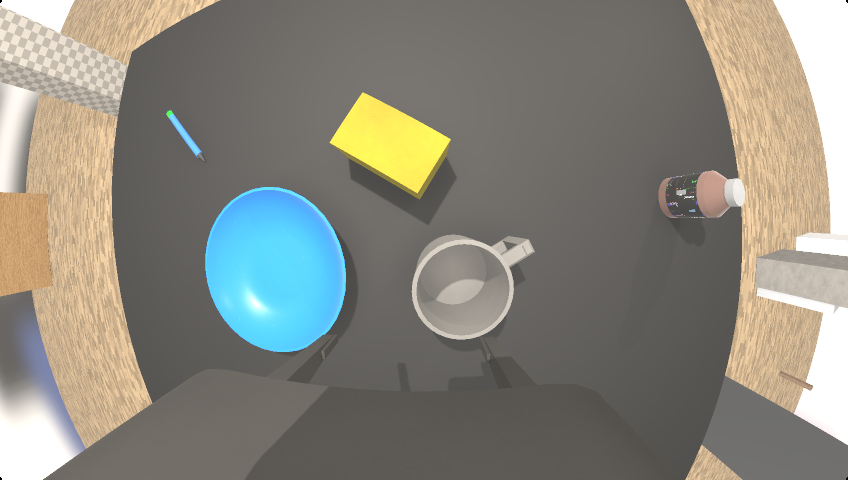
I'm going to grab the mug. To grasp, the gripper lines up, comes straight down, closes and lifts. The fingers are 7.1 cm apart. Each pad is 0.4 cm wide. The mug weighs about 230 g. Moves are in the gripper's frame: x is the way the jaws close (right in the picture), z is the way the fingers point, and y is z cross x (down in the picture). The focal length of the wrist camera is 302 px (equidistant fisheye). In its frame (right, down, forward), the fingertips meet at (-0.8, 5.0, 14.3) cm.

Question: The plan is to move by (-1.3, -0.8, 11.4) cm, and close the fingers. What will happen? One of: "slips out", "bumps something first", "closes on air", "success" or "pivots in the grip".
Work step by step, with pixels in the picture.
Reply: Open fingertips: (360, 281) and (442, 282)
Their height above the table: 6.5 cm
Way in: clear.
The fingers overlap it by 3.2 cm from their tips.
Width at the pads: 0.2 cm
Once gripped, the pads press on it head-on.
Weight: about 230 g
Center of mass: (462, 274), 4.3 cm horizontally from the middle of where it's gripped
The pads can hold that.
Answer: success

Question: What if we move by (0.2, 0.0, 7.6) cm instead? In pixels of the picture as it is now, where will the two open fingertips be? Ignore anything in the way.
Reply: (369, 301) and (465, 301)

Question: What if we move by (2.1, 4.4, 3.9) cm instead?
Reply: (390, 378) and (497, 376)

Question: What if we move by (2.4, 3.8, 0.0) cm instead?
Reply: (387, 402) and (518, 399)

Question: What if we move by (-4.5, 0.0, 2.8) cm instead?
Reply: (283, 317) and (393, 322)
